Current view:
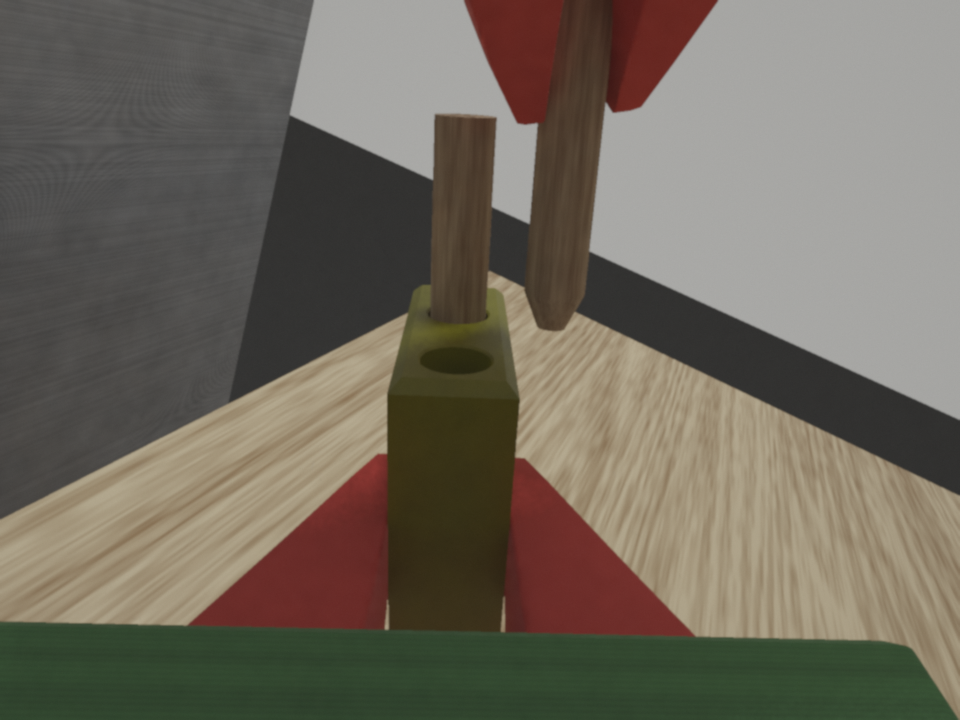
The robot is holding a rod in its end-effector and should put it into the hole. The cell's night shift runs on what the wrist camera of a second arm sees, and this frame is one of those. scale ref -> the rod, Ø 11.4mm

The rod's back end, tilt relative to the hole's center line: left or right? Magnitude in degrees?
0°
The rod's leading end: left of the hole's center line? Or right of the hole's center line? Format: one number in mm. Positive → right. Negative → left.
+16.8
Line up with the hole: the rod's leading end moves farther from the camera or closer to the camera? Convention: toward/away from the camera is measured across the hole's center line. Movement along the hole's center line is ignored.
Closer
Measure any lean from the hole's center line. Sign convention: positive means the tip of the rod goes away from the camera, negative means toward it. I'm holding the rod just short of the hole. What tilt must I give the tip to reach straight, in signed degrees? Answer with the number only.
5
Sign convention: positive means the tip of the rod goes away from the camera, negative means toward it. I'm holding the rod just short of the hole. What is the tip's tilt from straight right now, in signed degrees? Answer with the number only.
-5
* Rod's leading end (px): [550, 327]
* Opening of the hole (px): [455, 358]
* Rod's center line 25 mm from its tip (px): [563, 194]
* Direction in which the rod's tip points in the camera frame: [-0.06, 0.95, 0.31]
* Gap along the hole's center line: 1.0 mm
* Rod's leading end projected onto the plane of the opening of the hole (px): [550, 332]
